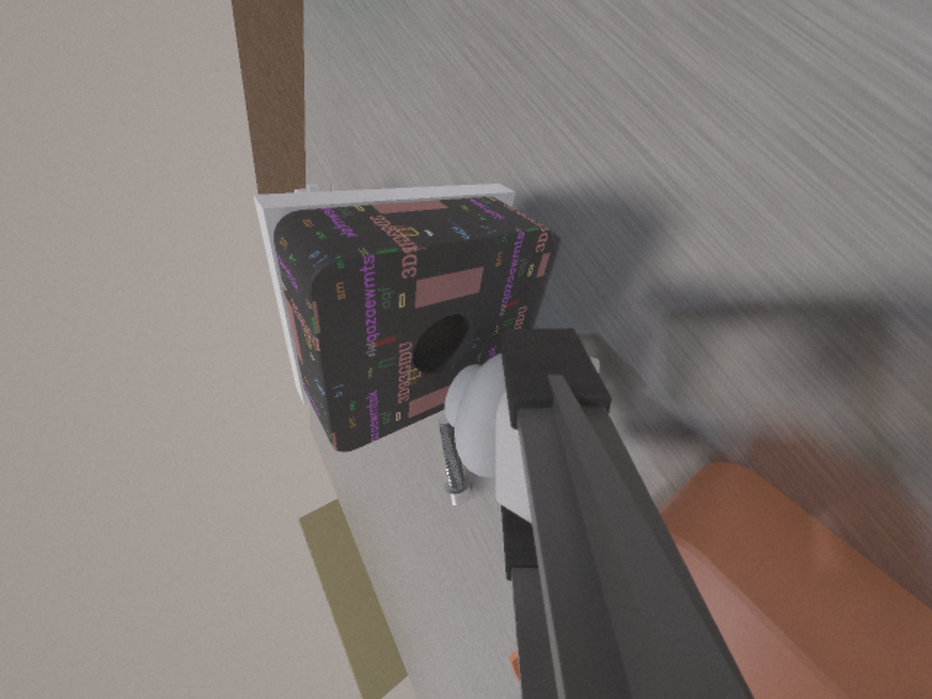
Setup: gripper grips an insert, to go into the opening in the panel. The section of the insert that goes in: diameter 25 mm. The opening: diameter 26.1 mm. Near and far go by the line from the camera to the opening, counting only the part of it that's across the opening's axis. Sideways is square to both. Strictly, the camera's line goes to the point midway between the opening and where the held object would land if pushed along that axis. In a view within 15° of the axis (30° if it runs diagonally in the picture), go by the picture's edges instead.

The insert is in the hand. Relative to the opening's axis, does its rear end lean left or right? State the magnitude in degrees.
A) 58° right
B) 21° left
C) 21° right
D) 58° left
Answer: C
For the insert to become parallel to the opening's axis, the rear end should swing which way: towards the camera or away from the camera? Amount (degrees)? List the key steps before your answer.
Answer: Tip at (465, 394)
10 mm back along its center line: (487, 404)
If it were straight, that would be at (481, 412)
The difference has a component of 0.7 px towards the camera
At about 1.23 px/mm, that's 0.7 / 1.23 = 0.6 mm
Its rear end leans asin(0.6 / 10) = 3° that way, so its tip points away from the camera
Answer: away, 3°
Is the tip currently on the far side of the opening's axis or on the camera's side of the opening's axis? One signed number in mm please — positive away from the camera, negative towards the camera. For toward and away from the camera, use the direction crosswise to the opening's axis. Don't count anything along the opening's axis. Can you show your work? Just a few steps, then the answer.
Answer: Tip at (465, 394), opening at (445, 345)
Gap along the axis ≈ 11.4 mm
Pushed straight in, it lands at (449, 375)
Its miss has a component of 25.4 px away from the camera
Scale that way ≈ 1.54 px/mm
Offset = 25.4 / 1.54 = 16.5 mm
Answer: 16.5
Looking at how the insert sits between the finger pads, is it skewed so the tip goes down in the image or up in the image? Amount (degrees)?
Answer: 0°
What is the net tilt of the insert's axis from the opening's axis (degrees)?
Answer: 21°
